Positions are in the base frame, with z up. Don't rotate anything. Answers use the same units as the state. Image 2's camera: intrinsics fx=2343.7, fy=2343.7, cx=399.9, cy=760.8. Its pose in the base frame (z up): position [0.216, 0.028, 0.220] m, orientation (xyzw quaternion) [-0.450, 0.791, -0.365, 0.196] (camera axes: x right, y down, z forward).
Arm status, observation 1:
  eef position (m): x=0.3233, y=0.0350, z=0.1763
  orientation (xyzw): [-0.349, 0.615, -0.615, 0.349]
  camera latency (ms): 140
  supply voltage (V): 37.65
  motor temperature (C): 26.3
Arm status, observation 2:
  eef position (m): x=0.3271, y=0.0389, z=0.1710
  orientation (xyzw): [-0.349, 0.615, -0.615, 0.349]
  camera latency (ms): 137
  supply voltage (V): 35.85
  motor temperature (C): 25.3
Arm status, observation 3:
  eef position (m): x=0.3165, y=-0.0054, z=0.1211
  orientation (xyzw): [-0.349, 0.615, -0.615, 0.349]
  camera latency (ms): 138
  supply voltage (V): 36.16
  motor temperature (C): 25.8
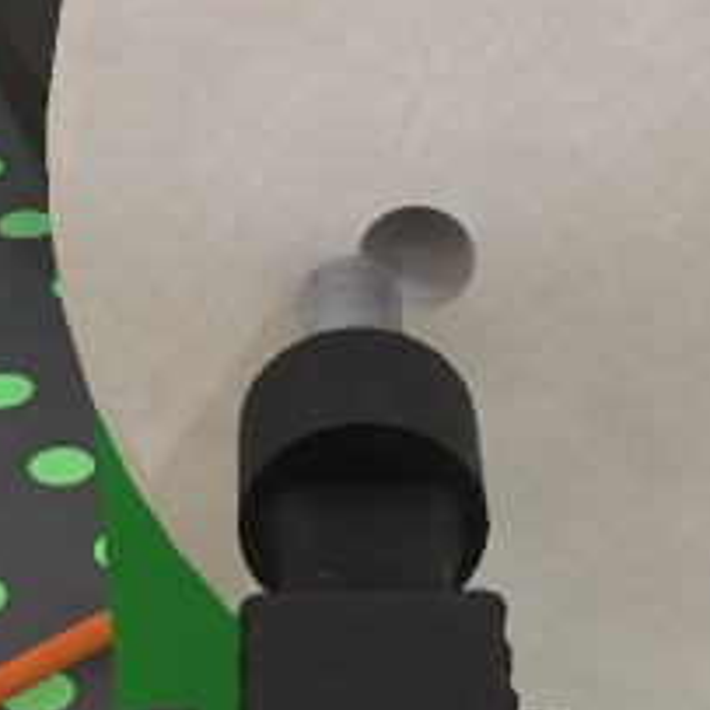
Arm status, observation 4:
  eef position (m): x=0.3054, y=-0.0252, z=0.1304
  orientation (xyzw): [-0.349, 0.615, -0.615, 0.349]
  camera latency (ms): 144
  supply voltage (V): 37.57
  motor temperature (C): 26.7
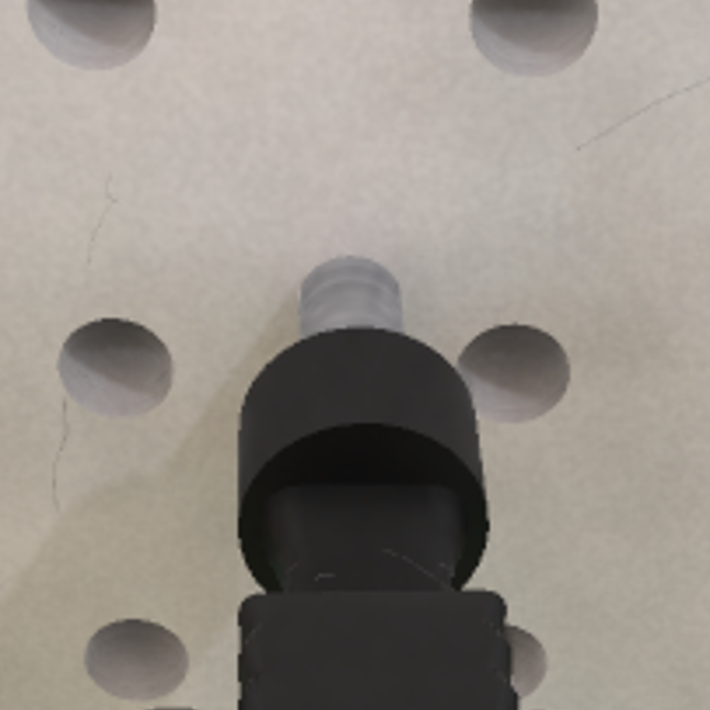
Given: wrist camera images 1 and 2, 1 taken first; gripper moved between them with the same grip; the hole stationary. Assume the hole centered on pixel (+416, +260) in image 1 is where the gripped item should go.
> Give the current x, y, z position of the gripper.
x=0.3054, y=-0.0252, z=0.1304
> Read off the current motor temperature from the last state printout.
26.7 C
